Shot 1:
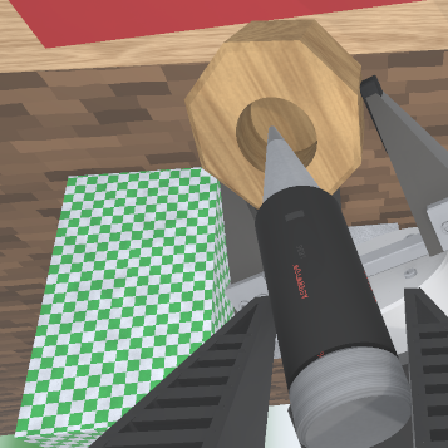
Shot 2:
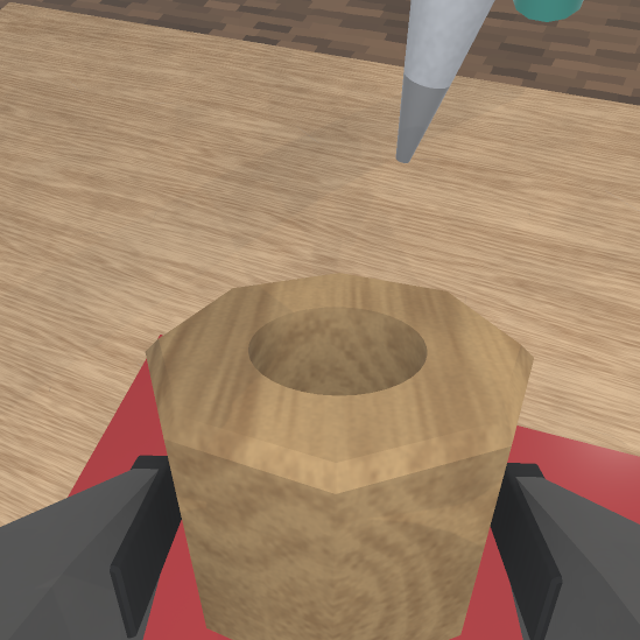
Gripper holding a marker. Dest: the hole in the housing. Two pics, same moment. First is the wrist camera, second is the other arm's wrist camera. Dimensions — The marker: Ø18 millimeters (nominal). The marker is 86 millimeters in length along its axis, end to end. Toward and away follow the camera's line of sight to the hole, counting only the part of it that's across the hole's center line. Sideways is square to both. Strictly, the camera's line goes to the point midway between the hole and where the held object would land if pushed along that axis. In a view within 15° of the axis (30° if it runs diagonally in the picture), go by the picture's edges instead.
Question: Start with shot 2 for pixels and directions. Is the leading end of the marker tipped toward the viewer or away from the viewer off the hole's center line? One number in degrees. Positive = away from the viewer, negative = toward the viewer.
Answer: +17

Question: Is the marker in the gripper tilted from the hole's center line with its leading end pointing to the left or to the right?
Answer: left

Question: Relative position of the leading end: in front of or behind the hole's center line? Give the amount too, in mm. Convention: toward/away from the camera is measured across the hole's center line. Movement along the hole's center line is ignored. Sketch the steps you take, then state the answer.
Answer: Shot 2: leading end at (402, 159), hole at (337, 345)
Shot 1: leading end at (272, 129), hole at (276, 138)
Let g be the gap along the axis, d the offset away from shot 2's camera, and s the offset to the right in shot 2
s ≈ 7.2 mm
In shot 2 it looks 23.0 mm out along the axis: 0.87 g + 0.49 d - 0.03 s = 23.0
In shot 1 it looks -2.0 mm across the axis (right is positive): -0.79 d + 0.61 s = -2.0
Solving: g = 22.1 mm, d = 8.1 mm
Answer: 8.1 mm behind

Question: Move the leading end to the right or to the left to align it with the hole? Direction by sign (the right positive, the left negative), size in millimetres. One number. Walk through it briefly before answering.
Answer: Leading end at (402, 159), hole at (337, 345)
Gap along the axis ≈ 22.0 mm
Pushed straight in, it lands at (389, 320)
Its miss has a component of 50.8 px to the right
Scale that way ≈ 7.05 px/mm
Offset = 50.8 / 7.05 = 7.2 mm
Answer: -7.2
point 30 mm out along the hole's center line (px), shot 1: (257, 179)
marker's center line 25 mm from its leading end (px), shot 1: (288, 186)
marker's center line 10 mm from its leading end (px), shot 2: (429, 71)
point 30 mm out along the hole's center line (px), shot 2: (342, 90)
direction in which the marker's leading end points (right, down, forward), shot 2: [-0.17, 0.58, 0.79]
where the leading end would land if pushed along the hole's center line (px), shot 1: (285, 104)

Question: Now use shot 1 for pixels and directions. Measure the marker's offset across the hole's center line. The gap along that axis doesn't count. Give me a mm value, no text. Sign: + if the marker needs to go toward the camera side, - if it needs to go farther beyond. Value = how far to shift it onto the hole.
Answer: -10.6

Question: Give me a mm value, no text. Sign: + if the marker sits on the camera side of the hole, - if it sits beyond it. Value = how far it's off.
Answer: 10.6

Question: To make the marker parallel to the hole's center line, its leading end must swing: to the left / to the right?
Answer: right

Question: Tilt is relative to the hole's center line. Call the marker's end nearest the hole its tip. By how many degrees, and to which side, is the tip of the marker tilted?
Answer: 20° to the left
